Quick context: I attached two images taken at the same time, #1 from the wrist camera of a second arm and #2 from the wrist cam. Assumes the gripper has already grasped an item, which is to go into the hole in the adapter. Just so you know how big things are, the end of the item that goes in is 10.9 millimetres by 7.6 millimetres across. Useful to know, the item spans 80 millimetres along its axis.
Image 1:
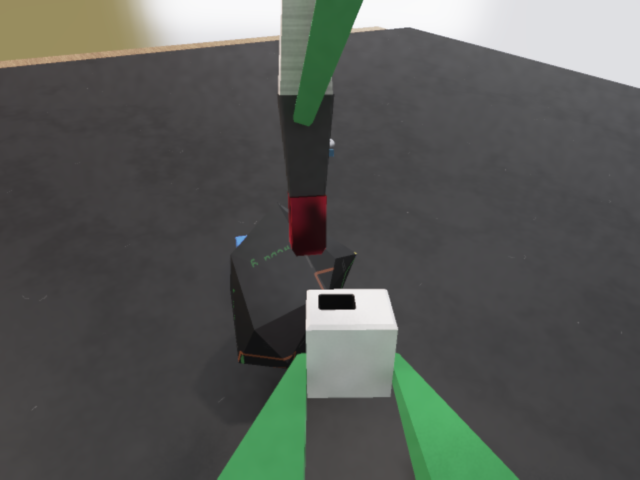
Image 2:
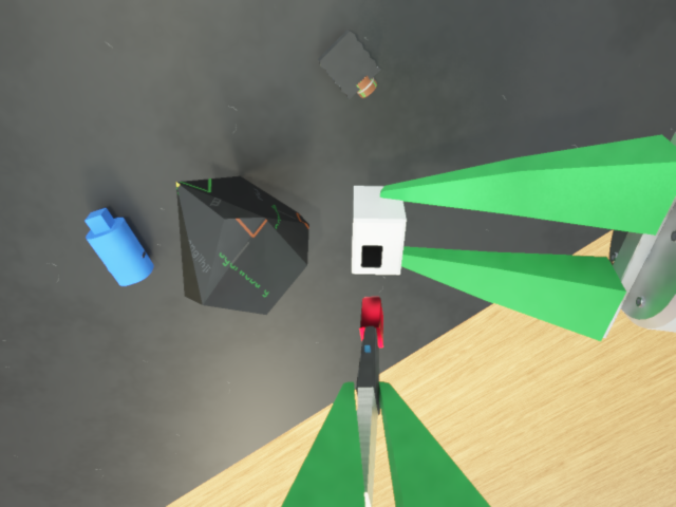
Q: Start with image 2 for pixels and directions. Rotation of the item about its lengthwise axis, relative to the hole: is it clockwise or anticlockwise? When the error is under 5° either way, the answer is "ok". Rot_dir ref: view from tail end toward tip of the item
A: anticlockwise

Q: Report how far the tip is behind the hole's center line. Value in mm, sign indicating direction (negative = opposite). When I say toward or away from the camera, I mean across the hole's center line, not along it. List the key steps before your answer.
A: Image 2: tip at (373, 303), hole at (371, 256)
Image 1: tip at (307, 251), hole at (336, 301)
Let g be the gap along the axis, d the offset away from image 2's camera, and s the offset to the right in image 2
s ≈ -0.4 mm
In image 2 it looks 19.8 mm out along the axis: 0.58 g + 0.81 d = 19.8
In image 1 it looks 15.7 mm out along the axis: 0.81 g - 0.09 d - 0.58 s = 15.7
Solving: g = 20.2 mm, d = 10.0 mm
Answer: 10.0

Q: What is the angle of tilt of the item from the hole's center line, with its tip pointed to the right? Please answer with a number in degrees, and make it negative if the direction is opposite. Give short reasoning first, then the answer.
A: Tip at (373, 303)
50 mm back along its center line: (368, 406)
If it were straight, that would be at (378, 407)
The difference has a component of 10.0 px to the left
At about 3.08 px/mm, that's 10.0 / 3.08 = 3.2 mm
Its tail end leans asin(3.2 / 50) = 4° that way, so its tip points to the right
Answer: 4

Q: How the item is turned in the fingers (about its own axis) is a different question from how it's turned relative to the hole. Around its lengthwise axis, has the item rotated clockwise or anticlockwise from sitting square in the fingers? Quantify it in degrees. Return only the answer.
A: anticlockwise, 10°
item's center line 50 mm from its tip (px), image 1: (305, 86)
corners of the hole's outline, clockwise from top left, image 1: (319, 294), (353, 294), (355, 309), (319, 309)
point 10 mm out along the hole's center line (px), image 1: (337, 277)
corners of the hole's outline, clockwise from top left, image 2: (362, 245), (382, 245), (380, 268), (361, 267)
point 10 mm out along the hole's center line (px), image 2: (372, 270)
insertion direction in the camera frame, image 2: [0.03, -0.58, 0.82]
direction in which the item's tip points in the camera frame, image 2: [0.10, -0.58, 0.81]
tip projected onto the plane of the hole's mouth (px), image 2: (371, 274)
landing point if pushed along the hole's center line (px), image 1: (308, 302)
